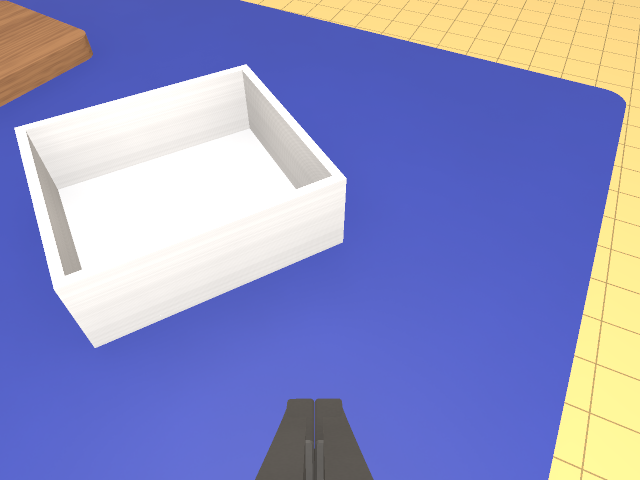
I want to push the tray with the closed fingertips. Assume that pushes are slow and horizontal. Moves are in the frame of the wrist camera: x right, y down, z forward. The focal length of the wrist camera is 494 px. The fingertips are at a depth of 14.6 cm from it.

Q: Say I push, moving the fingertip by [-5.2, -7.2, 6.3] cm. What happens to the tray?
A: It slides along with almost no turn.

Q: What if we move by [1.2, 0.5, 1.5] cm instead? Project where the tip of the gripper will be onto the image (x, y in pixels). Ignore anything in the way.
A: [350, 428]

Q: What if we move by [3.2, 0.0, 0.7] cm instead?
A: [419, 422]

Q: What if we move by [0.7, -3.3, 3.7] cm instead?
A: [334, 303]
